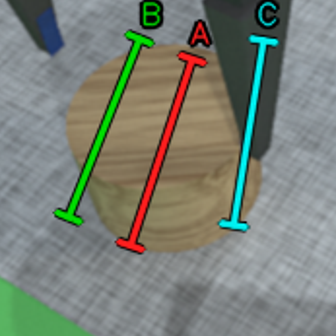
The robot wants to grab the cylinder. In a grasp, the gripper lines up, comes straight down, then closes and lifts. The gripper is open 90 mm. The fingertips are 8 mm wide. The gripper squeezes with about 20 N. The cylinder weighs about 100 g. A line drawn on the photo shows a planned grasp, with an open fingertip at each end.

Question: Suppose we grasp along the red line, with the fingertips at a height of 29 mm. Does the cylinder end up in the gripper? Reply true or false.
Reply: true
